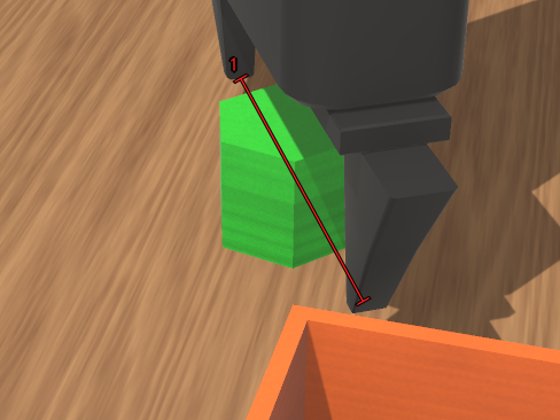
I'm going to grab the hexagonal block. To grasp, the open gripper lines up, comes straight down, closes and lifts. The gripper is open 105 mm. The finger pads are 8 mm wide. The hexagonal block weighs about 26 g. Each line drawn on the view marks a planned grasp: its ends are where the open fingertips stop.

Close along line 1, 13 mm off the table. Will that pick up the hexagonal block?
Yes
